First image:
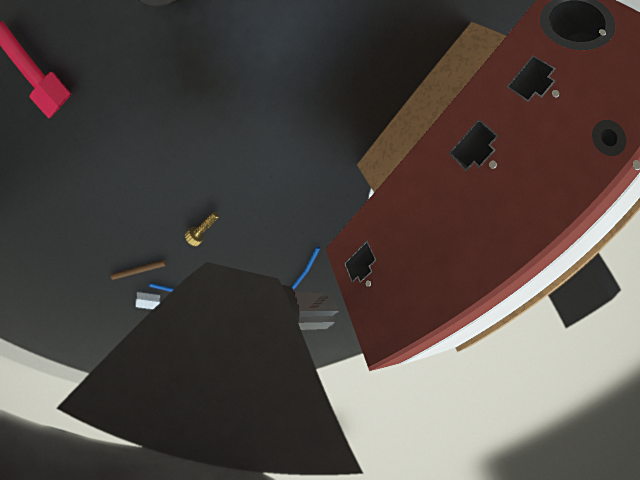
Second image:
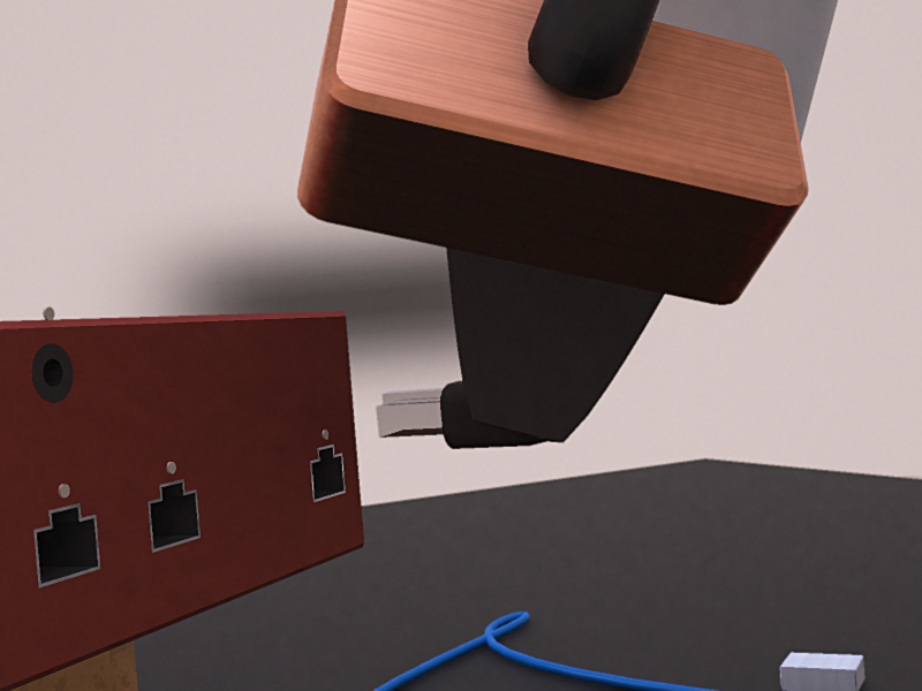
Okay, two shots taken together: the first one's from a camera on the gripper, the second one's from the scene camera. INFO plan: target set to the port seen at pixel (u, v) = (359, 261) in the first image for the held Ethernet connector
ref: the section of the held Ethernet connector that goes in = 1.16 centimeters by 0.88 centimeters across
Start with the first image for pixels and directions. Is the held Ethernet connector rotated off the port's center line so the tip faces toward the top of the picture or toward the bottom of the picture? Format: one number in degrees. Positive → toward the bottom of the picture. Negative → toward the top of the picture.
0.0
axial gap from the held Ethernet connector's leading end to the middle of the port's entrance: 7.1 mm
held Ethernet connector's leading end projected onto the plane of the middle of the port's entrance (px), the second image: [359, 419]
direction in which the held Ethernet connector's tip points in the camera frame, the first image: [0.81, 0.15, 0.57]
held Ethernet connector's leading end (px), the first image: [326, 310]
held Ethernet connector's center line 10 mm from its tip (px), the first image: [301, 310]

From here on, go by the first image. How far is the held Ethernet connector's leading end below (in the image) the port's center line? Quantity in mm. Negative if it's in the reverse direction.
17.1

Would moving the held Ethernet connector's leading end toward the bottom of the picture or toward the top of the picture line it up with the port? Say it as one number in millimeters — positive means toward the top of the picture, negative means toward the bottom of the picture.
17.1
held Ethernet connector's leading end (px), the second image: [389, 418]
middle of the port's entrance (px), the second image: [328, 477]
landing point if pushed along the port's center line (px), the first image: [342, 310]

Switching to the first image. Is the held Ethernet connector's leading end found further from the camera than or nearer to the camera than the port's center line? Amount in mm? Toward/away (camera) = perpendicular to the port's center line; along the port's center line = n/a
7.2 mm further

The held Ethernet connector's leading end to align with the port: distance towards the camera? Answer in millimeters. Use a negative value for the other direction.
7.2
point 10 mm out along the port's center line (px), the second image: [371, 475]
